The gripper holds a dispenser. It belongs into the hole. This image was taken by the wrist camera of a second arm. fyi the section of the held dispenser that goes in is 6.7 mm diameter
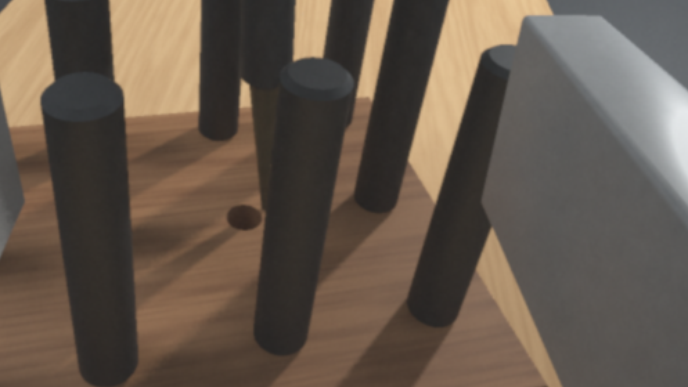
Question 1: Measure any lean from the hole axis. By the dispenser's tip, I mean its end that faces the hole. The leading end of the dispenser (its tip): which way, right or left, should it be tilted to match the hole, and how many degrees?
Left, 4°
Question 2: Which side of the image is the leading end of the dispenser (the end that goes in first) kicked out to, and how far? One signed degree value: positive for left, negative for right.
-4°
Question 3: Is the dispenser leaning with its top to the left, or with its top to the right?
Top to the left
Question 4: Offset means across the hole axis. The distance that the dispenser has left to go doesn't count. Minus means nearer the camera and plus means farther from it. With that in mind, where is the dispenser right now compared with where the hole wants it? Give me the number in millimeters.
+3 mm
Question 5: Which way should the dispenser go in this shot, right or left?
It should go left.
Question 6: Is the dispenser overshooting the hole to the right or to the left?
right
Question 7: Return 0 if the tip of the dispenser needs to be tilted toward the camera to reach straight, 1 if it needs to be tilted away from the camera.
1
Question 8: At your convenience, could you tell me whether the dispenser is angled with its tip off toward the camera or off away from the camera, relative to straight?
Toward
